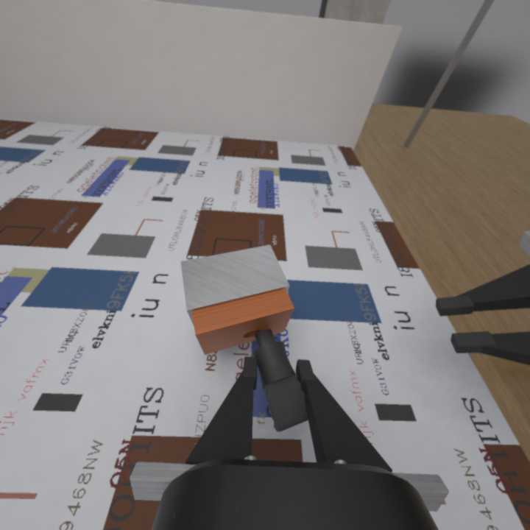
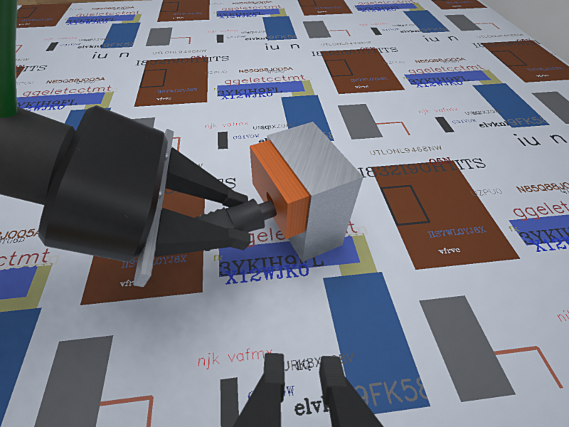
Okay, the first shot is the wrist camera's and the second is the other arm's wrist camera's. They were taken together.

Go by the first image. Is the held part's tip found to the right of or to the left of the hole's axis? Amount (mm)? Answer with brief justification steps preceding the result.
Tip at (263, 332), hole at (253, 333)
Gap along the axis ≈ 1.3 mm
Pushed straight in, it lands at (262, 331)
Its miss has a component of 9.8 px to the right
Scale that way ≈ 1.3 px/mm
Offset = 9.8 / 1.3 = 7.5 mm
So: 7.5 mm right
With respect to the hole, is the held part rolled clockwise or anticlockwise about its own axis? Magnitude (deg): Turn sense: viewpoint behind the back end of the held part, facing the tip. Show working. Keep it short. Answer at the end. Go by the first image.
Across its tip, its midline runs from (254, 334) to (271, 330)
Matched to the hole, that would run from (254, 334) to (271, 330)
So it's rolled about 0°
So: 0 degrees
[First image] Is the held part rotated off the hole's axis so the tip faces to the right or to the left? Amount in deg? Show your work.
Tip at (263, 332)
50 mm back along its center line: (287, 405)
If it were straight, that would be at (287, 405)
The difference has a component of 0.1 px to the left
At about 1.57 px/mm, that's 0.1 / 1.57 = 0.1 mm
Its back end leans asin(0.1 / 50) = 0° that way
So: 0 degrees
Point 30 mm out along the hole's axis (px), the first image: (265, 374)
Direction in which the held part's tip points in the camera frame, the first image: [-0.30, -0.77, 0.56]
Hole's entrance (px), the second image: (270, 200)
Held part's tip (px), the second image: (272, 208)
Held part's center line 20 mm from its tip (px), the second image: (249, 216)
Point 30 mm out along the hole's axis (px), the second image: (235, 213)
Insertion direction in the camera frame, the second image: [0.90, -0.34, 0.27]
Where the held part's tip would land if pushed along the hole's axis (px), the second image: (274, 207)
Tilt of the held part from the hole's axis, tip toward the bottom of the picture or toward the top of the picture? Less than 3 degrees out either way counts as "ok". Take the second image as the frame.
ok
